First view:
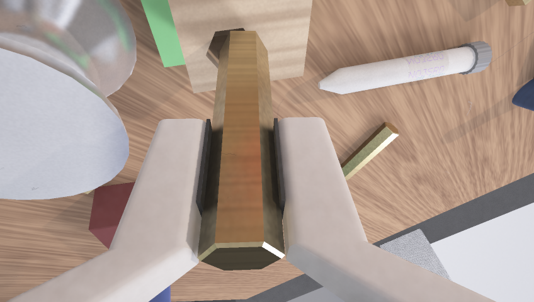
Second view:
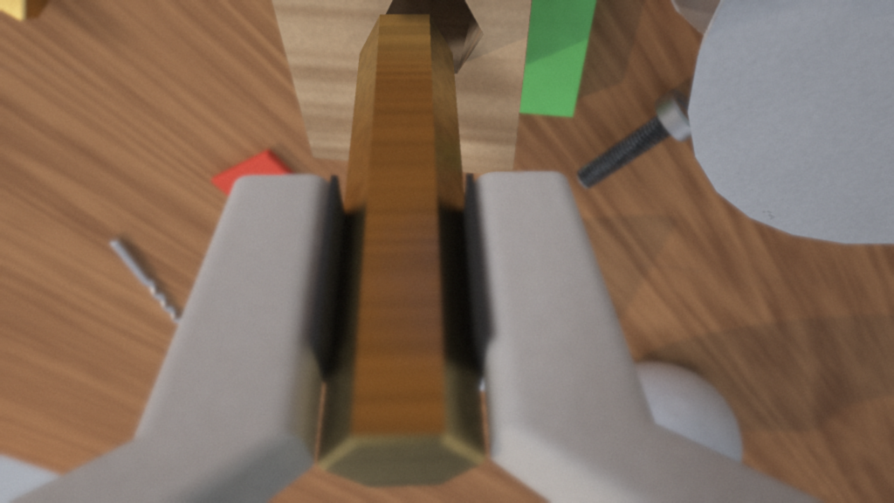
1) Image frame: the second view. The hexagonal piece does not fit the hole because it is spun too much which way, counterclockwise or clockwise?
clockwise
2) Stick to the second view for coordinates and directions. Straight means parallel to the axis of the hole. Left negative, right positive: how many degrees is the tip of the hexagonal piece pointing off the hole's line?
-11°
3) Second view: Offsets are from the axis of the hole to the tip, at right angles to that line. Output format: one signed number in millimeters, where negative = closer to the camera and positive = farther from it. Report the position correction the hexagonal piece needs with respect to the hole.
-2.7
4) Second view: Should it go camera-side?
Yes.
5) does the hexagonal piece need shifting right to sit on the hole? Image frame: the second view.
yes
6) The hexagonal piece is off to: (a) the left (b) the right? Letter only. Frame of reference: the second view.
a
